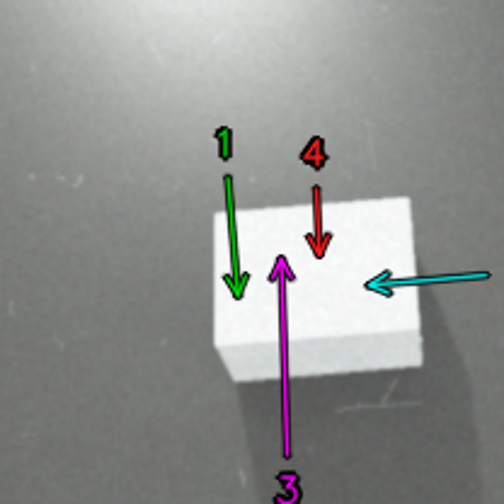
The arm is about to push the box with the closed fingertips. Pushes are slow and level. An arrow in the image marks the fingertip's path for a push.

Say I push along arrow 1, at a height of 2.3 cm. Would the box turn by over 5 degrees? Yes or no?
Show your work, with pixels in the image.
The push goes from (227, 177) to (237, 295).
In the image, it goes mostly down.
The center of mass is at (320, 290).
The push's line passes left of the center of mass.
Pushing down, left of the center of mass, turns it counterclockwise.
Answer: Yes
